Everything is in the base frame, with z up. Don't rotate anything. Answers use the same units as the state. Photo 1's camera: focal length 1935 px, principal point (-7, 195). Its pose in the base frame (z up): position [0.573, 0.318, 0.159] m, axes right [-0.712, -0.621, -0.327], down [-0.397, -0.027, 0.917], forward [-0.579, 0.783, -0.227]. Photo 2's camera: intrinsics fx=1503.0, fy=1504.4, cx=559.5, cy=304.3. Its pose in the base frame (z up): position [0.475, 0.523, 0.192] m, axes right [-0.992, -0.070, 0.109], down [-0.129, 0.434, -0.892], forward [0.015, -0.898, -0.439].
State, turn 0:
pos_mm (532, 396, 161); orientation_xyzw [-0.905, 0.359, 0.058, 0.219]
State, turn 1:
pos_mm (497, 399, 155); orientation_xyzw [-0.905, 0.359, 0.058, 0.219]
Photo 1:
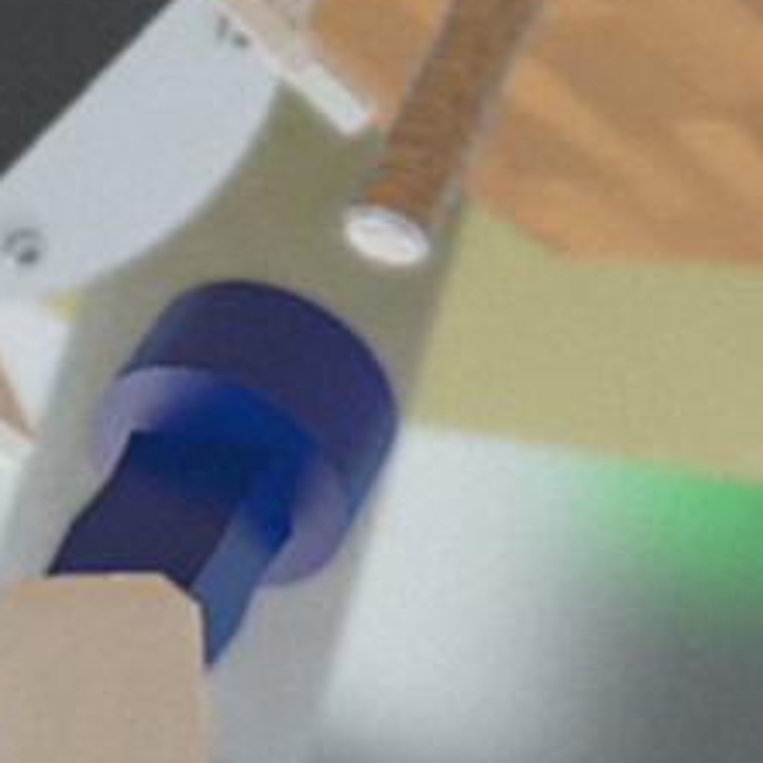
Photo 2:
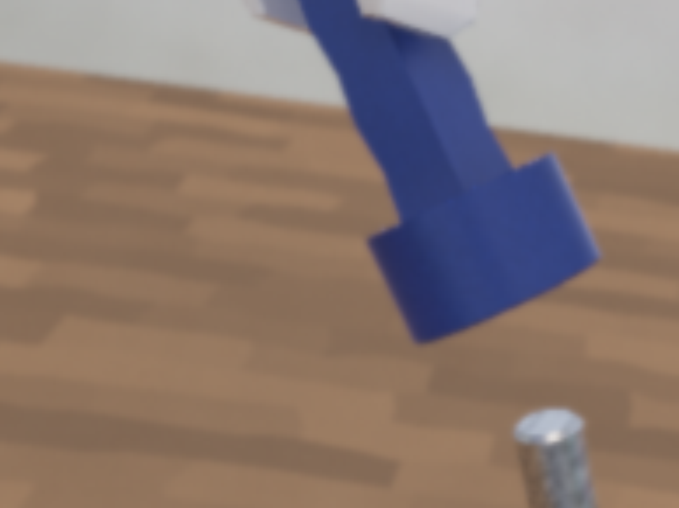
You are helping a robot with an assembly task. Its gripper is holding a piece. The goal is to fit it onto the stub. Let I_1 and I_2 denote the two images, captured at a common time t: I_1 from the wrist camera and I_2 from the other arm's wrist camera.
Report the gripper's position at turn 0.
(532, 396, 161)
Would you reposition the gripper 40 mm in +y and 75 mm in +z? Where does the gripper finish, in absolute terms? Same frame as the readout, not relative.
(497, 439, 230)
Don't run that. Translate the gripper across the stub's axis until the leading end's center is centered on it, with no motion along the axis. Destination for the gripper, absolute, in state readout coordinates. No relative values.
(496, 396, 155)
